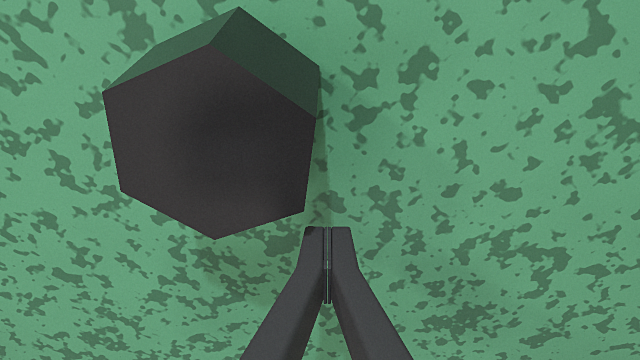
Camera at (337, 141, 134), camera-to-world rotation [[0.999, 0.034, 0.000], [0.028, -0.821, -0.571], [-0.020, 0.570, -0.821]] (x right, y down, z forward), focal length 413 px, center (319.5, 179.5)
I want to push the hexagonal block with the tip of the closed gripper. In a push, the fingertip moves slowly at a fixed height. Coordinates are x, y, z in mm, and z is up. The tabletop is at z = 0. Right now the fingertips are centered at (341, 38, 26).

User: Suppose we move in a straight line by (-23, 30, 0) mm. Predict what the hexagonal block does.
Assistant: It slides along with almost no turn.

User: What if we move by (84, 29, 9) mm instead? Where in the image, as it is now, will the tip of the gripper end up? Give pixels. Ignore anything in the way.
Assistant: (612, 202)

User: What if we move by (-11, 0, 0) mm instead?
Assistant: (297, 243)

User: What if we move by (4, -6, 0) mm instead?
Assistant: (336, 257)
